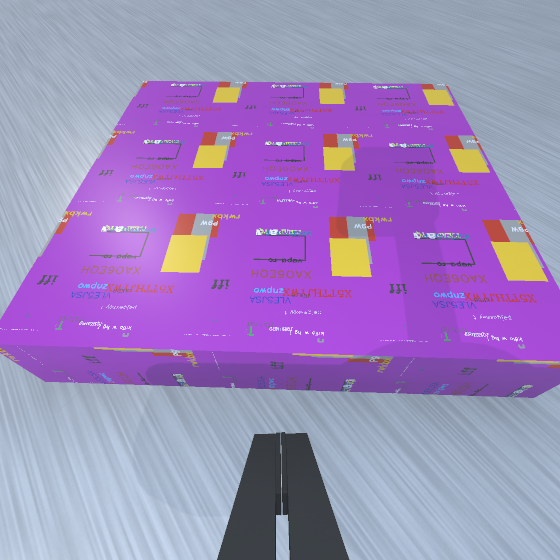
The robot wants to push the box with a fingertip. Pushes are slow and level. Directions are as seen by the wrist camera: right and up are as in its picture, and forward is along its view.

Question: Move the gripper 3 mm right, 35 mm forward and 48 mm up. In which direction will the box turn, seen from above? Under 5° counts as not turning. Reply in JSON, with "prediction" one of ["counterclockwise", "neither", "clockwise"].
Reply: {"prediction": "neither"}

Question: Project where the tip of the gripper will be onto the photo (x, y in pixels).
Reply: (289, 286)

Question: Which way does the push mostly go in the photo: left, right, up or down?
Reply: up

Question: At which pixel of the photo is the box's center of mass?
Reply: (290, 200)

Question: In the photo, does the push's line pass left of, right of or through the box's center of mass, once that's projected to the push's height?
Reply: Through it

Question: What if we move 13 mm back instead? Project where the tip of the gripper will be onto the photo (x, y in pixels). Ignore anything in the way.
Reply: (280, 463)

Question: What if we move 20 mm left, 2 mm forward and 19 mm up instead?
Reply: (218, 377)

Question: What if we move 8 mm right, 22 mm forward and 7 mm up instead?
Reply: (300, 393)
